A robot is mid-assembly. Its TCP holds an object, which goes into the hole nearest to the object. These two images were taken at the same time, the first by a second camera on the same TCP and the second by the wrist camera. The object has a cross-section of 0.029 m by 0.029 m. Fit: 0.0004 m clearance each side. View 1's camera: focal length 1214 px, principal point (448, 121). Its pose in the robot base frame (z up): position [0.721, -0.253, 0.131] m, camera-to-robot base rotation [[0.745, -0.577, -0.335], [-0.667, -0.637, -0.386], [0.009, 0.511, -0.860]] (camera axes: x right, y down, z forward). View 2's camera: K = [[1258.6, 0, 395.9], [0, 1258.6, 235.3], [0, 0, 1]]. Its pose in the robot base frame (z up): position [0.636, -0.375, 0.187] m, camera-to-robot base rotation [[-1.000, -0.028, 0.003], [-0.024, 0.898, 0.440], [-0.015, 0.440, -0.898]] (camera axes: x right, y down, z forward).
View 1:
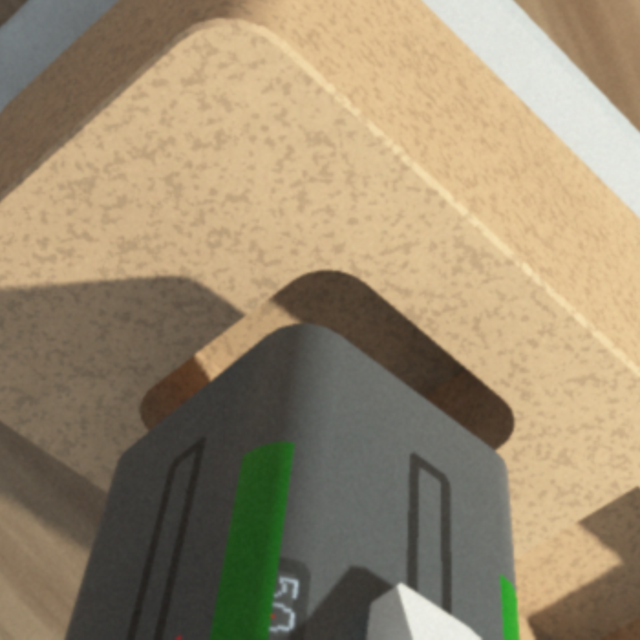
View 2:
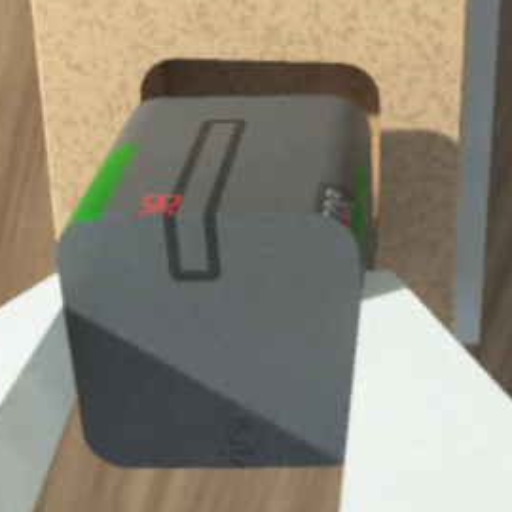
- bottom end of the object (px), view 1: (312, 474)
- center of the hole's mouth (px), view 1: (328, 418)
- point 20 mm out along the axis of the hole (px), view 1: (311, 584)
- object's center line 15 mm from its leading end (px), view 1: (297, 610)
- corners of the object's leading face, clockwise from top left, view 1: (95, 474), (301, 306), (527, 475), (321, 615)
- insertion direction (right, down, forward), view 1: [-0.01, -0.51, 0.86]
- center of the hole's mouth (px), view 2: (262, 172)
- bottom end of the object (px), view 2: (254, 209)
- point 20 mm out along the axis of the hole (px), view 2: (242, 242)
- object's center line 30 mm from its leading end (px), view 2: (219, 335)
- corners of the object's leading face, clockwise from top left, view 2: (121, 98), (370, 94), (376, 312), (148, 314)
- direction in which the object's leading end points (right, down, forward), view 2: [0.02, -0.44, 0.90]
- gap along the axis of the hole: 8.4 mm
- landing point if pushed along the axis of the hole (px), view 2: (261, 181)
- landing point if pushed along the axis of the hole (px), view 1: (319, 411)
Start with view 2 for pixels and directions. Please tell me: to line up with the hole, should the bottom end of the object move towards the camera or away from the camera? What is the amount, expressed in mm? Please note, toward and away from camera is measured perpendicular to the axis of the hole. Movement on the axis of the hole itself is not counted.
towards, 1.3 mm
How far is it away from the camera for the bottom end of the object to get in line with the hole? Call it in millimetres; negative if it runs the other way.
-1.3
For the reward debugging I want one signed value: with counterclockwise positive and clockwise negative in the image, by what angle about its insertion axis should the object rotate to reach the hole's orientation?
-3°
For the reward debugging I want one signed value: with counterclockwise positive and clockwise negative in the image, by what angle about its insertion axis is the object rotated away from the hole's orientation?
3°
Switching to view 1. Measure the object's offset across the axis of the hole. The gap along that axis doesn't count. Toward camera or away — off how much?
0.9 mm toward the camera.
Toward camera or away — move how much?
0.9 mm away from the camera.
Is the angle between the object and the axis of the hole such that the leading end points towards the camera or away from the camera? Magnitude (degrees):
0°
